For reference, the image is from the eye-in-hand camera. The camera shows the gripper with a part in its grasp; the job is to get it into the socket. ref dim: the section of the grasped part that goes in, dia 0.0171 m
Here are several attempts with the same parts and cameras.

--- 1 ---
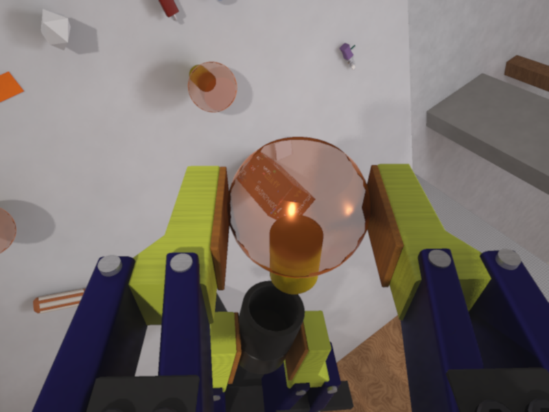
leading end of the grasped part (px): (293, 274)
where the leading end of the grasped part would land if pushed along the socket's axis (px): (282, 304)

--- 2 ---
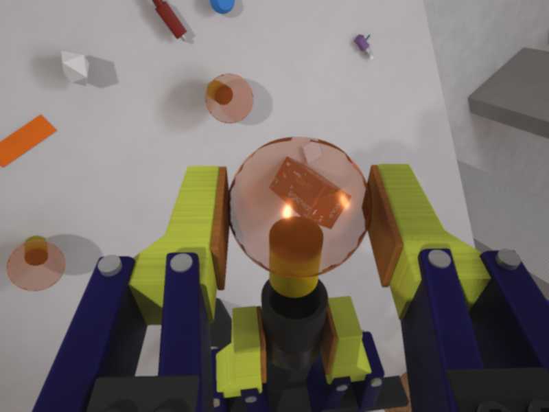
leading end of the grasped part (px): (293, 278)
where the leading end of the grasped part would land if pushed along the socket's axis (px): (292, 294)
